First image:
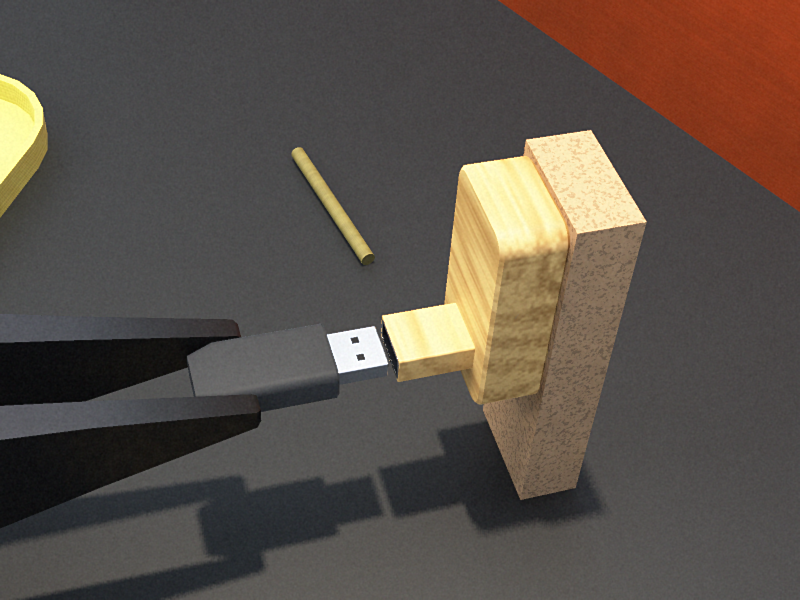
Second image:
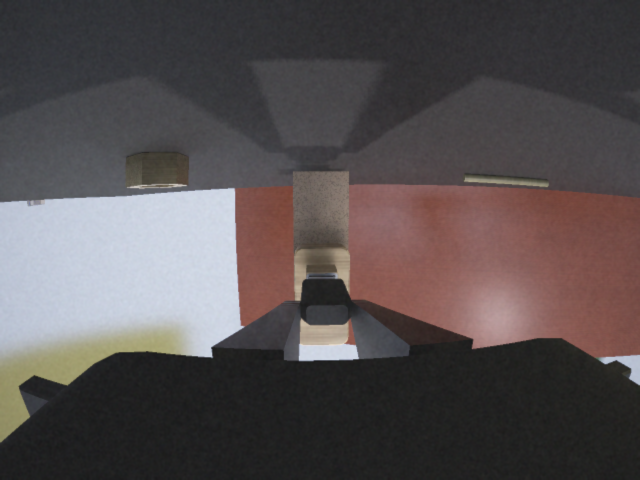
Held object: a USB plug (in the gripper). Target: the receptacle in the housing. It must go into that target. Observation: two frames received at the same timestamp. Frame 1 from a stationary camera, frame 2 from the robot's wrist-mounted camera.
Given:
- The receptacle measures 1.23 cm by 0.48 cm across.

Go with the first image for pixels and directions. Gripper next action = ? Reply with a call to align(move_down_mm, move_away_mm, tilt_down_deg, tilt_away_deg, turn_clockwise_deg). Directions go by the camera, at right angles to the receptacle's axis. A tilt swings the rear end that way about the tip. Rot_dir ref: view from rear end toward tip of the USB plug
align(-0.1, 0.1, 0, 0, 0)
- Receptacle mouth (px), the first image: (390, 348)
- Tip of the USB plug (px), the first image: (381, 350)
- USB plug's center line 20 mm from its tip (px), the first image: (296, 366)
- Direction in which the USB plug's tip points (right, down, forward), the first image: [0.96, -0.17, 0.23]
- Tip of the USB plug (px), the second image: (322, 281)
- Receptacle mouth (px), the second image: (322, 280)
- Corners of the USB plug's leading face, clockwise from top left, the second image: (308, 276), (335, 276), (335, 286), (308, 286)
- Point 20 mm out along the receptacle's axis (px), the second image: (323, 292)
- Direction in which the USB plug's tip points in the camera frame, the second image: [-0.03, -0.12, 0.99]
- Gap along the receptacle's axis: 2.1 mm
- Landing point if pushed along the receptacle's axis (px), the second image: (321, 280)
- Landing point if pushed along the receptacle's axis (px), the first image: (390, 349)
